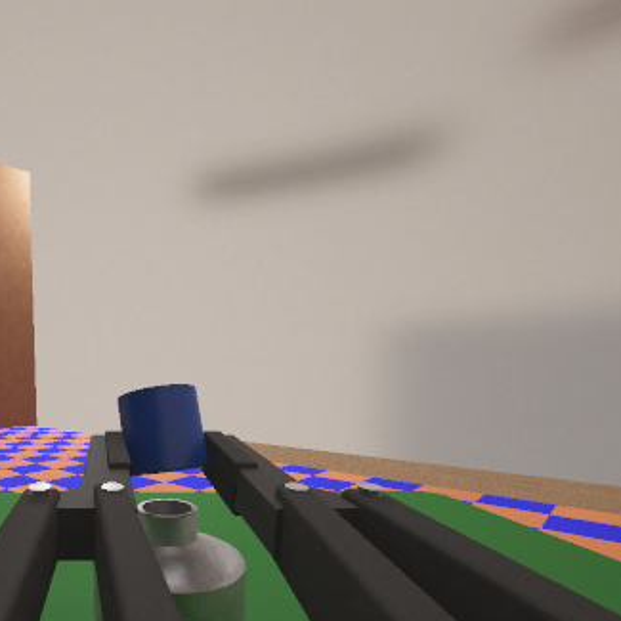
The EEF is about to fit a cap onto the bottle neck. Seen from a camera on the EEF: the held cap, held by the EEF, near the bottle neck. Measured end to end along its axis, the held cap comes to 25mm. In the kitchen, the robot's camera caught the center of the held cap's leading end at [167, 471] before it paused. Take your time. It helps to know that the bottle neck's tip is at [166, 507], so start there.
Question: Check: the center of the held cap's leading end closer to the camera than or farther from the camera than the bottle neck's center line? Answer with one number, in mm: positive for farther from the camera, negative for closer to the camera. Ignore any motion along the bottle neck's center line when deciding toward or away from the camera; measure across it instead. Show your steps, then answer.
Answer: Bottom at [167, 471], bottle neck at [166, 507]
Gap along the axis ≈ 11.0 mm
Pushed straight on, it lands at [168, 505]
Its miss has a component of 1.6 px farther from the camera
Scale that way ≈ 0.93 px/mm
Offset = 1.6 / 0.93 = 1.7 mm
So: 1.7
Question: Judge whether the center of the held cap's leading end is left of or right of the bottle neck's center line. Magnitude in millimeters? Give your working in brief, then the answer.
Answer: Bottom at [167, 471], bottle neck at [166, 507]
Gap along the axis ≈ 11.0 mm
Pushed straight on, it lands at [168, 505]
Its miss has a component of 1.4 px right
Scale that way ≈ 3.18 px/mm
Offset = 1.4 / 3.18 = 0.4 mm
So: 0.4 mm right
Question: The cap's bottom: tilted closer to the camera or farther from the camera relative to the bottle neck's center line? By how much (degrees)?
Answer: 14° closer
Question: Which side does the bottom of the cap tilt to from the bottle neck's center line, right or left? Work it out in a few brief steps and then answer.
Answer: Bottom at [167, 471]
20 mm back along its center line: [158, 410]
If it were straight, that would be at [167, 408]
The difference has a component of 9.0 px left
At about 3.16 px/mm, that's 9.0 / 3.16 = 2.8 mm
Its top leans asin(2.8 / 20) = 8° that way, so its bottom points right
So: right
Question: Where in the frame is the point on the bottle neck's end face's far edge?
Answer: [166, 498]
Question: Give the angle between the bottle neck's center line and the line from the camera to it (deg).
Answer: 73
